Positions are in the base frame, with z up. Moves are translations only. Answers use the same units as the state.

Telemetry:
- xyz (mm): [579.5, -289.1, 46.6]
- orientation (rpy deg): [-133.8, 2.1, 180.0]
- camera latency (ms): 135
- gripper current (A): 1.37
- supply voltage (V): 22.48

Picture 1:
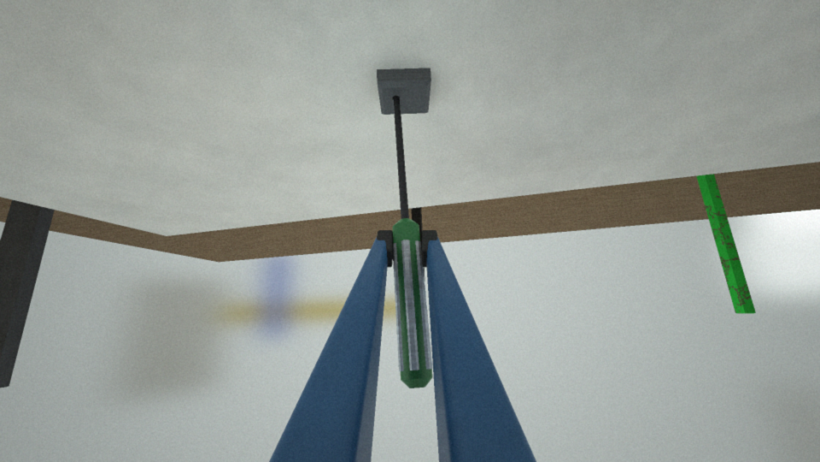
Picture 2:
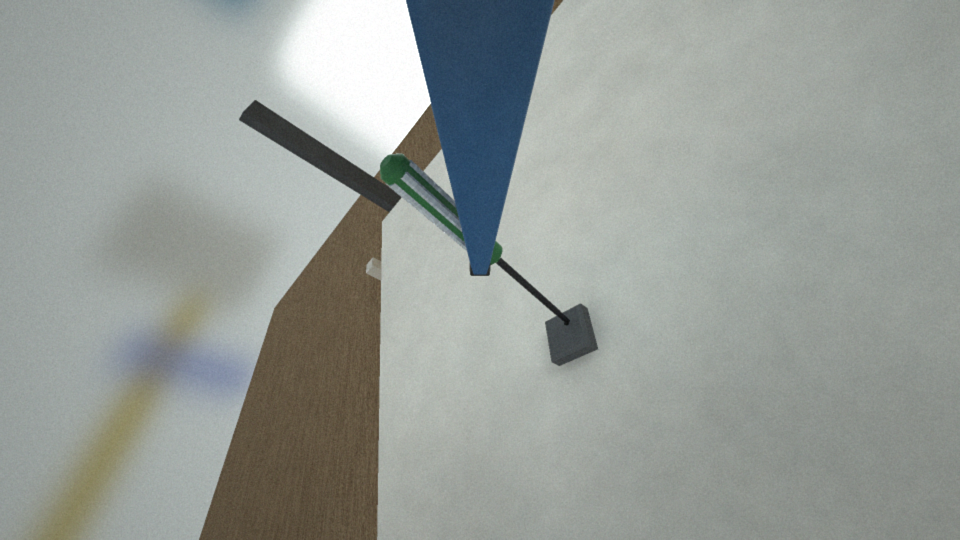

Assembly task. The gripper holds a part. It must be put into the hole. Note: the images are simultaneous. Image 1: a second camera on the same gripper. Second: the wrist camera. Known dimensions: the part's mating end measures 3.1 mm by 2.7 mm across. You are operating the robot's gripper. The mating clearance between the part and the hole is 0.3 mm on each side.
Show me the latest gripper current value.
1.37 A
